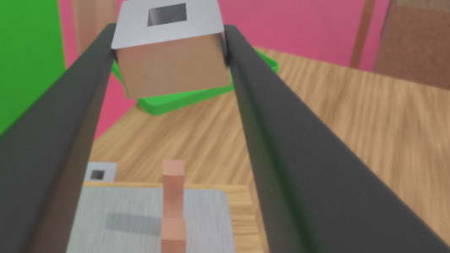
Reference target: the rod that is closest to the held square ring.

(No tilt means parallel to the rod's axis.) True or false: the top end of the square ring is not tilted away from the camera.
True
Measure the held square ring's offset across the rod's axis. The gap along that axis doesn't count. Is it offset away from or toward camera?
Away
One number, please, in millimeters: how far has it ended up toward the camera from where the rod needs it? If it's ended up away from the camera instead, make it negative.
-0.7 mm
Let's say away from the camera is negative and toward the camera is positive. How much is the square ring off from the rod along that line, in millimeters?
-0.7 mm
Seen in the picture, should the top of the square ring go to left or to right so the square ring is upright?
right
